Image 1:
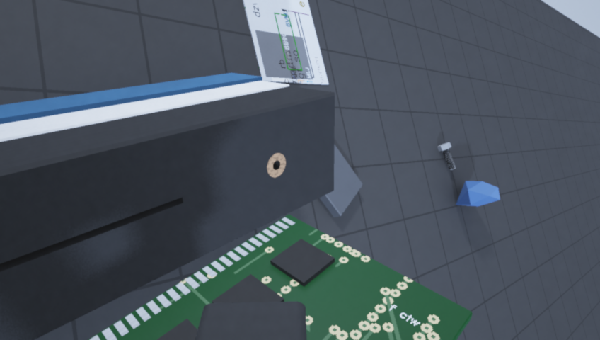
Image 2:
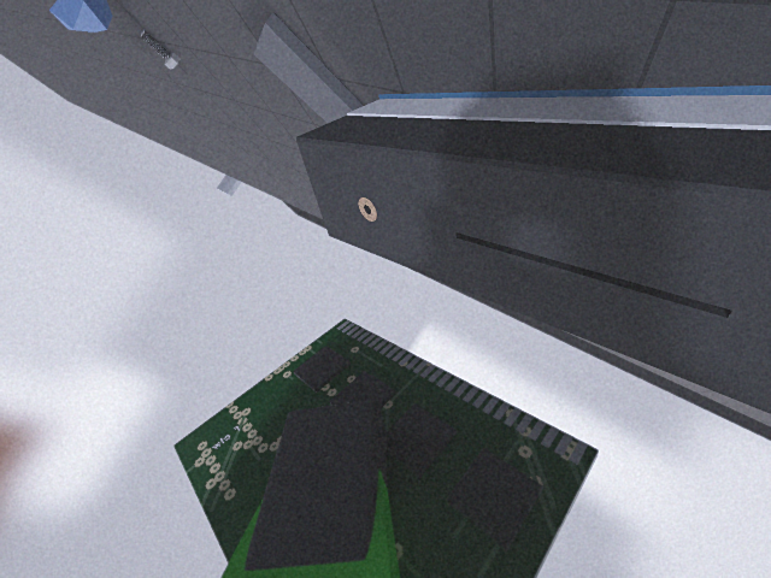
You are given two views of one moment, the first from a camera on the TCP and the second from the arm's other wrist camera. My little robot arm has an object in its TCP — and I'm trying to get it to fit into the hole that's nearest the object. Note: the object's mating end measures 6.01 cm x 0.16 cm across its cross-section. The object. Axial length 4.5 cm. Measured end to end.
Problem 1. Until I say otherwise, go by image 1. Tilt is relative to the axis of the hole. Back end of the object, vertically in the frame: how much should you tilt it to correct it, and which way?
3°, up

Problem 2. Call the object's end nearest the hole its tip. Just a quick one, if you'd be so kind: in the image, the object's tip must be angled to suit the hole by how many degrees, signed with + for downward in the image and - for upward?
+3°

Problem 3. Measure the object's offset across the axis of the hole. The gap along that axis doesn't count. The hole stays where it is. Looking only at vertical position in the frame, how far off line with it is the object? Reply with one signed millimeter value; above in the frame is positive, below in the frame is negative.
+3 mm

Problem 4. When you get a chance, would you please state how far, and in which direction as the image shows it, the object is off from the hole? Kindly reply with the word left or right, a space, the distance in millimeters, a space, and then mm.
right 8 mm

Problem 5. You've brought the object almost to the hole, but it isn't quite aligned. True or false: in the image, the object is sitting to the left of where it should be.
False

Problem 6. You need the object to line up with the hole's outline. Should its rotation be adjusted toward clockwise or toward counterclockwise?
It should be adjusted toward clockwise.
